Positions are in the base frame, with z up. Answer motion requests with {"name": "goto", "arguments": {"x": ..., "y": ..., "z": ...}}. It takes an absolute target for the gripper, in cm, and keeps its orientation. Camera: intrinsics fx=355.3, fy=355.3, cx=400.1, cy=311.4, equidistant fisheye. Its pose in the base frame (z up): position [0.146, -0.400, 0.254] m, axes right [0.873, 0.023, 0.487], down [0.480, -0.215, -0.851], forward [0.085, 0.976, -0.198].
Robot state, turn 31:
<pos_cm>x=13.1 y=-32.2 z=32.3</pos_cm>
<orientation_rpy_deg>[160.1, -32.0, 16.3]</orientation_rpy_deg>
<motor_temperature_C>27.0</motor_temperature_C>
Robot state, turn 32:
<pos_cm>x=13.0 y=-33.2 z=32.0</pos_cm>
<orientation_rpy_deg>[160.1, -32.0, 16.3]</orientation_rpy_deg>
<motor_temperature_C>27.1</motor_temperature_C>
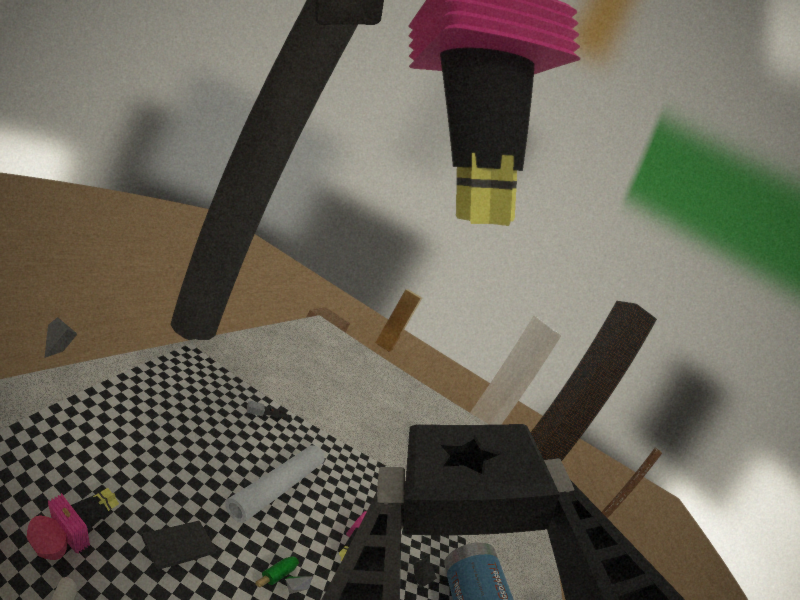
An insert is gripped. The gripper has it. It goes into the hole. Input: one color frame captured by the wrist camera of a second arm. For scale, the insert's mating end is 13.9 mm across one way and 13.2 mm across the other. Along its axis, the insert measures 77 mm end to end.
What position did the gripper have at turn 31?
x=13.1 y=-32.2 z=32.3
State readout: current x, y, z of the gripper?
x=13.0 y=-33.2 z=32.0
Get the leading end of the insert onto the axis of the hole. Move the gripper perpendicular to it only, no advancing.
{"name": "goto", "arguments": {"x": 13.0, "y": -33.0, "z": 32.0}}
